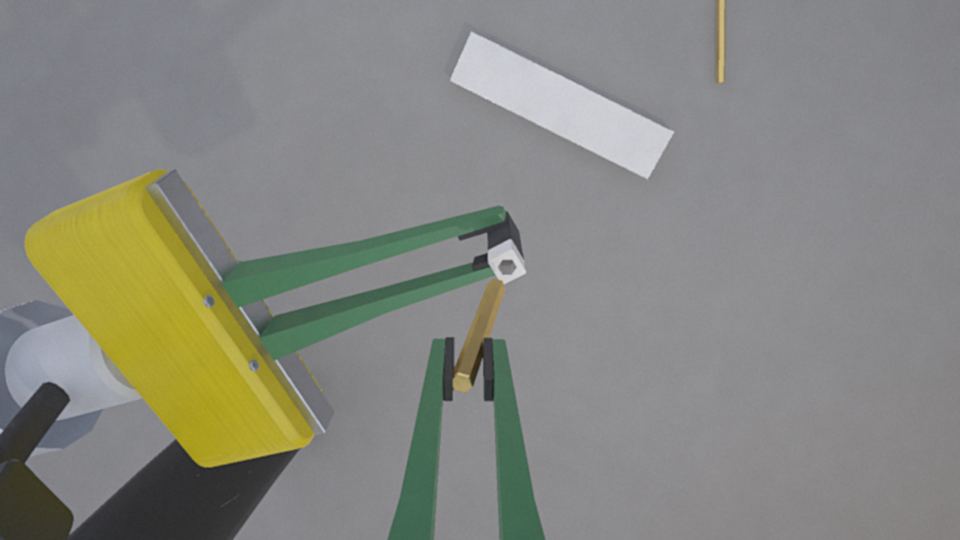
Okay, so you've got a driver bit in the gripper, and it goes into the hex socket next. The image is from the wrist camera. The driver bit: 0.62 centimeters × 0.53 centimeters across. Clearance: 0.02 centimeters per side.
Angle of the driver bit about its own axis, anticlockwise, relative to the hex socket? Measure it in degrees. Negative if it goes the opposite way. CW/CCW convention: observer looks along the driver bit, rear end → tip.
-11
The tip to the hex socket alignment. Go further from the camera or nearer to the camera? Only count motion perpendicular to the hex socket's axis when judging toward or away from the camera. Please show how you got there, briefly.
Tip at (496, 286), hex socket at (507, 267)
Gap along the axis ≈ 7.0 mm
Pushed straight in, it lands at (495, 276)
Its miss has a component of 8.2 px further from the camera
Scale that way ≈ 2.63 px/mm
Offset = 8.2 / 2.63 = 3.1 mm
Answer: nearer
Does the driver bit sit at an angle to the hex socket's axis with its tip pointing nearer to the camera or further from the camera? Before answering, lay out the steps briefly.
Tip at (496, 286)
50 mm back along its center line: (468, 364)
If it were straight, that would be at (502, 374)
The difference has a component of 11.6 px nearer to the camera
At about 3.16 px/mm, that's 11.6 / 3.16 = 3.7 mm
Its rear end leans asin(3.7 / 50) = 4° that way, so its tip points further from the camera
Answer: further
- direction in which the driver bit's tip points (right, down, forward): [0.17, -0.39, 0.90]
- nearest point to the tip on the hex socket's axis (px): (508, 276)
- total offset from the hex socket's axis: 5.2 mm
